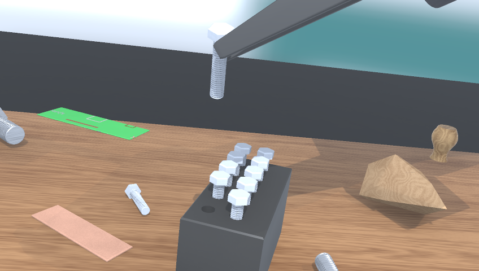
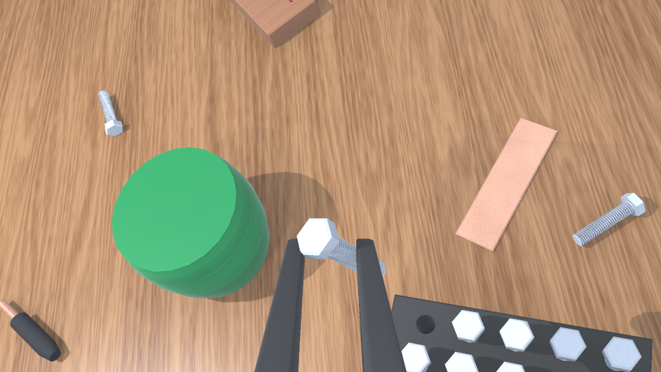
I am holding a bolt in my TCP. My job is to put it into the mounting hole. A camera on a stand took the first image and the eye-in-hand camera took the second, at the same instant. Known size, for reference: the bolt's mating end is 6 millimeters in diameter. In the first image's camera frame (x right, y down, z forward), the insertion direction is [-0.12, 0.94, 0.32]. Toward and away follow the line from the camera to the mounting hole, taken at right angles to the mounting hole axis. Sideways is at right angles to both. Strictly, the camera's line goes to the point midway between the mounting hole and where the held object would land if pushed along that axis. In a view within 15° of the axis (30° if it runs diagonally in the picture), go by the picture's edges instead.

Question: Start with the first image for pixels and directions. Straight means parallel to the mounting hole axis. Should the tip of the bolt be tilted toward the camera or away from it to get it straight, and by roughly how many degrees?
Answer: Toward the camera, 19.4°

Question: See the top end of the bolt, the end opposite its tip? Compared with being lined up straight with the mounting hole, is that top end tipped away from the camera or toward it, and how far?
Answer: Toward the camera, 19.4 degrees.

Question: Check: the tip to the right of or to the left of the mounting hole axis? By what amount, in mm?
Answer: left, 1.8 mm
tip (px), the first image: [216, 95]
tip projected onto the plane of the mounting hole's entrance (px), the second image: [406, 321]
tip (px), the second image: [377, 271]
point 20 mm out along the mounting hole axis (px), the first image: [212, 171]
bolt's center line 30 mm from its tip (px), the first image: [221, 30]
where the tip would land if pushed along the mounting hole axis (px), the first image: [203, 215]
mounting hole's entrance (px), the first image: [208, 209]
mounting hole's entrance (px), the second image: [425, 324]

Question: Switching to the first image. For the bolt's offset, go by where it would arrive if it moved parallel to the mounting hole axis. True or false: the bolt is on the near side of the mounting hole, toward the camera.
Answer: True
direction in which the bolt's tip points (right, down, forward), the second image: [0.56, 0.38, 0.74]

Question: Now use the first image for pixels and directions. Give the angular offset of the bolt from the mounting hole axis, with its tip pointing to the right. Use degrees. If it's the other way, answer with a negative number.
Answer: 1.2

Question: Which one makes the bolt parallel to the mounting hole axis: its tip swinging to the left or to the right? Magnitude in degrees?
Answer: left, 1.2°
